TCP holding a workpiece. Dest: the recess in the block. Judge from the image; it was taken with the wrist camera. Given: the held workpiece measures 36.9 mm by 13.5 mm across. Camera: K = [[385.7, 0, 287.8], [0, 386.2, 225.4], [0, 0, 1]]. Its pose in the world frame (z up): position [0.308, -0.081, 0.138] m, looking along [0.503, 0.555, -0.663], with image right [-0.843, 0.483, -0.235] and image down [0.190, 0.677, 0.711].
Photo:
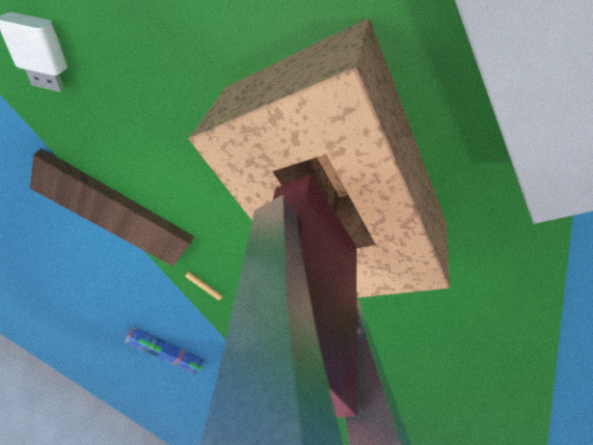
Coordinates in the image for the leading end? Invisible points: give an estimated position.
[318, 218]
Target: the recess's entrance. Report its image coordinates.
[326, 210]
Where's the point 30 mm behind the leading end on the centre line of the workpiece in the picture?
[311, 283]
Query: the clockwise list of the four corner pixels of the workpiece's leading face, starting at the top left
[275, 187], [310, 173], [356, 246], [324, 256]
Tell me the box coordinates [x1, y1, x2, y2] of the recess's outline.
[271, 153, 376, 253]
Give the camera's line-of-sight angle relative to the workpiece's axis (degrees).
41°
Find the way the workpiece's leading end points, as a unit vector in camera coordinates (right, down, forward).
[0.13, -0.67, 0.73]
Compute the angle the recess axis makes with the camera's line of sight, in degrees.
45°
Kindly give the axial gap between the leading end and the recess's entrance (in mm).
3.7 mm
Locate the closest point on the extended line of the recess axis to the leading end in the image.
[324, 217]
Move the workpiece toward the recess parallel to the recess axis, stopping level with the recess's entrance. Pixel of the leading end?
[320, 211]
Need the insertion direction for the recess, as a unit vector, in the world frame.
[0.00, 0.00, -1.00]
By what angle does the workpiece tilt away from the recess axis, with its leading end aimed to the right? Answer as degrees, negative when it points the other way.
-6
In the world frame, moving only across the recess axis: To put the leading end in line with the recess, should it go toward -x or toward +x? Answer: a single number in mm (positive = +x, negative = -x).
-2.6
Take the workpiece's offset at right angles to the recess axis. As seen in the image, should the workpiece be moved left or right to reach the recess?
Right
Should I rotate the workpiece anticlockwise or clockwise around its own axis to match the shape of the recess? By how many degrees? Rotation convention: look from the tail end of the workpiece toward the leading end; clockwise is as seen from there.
clockwise, 2°
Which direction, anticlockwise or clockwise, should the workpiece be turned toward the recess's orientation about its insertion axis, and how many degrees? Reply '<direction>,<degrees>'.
clockwise,2
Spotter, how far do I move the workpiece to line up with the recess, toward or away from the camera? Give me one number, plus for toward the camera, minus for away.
+1.5 mm
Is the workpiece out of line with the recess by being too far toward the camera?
No
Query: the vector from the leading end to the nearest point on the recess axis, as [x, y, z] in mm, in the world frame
[-2.6, 0.1, 0.0]
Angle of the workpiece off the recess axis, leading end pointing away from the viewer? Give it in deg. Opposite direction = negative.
5
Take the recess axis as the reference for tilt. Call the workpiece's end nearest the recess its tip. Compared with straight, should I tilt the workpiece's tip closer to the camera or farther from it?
Closer to the camera.
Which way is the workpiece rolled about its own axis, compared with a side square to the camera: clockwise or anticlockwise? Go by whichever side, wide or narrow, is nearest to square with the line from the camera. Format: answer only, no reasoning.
anticlockwise
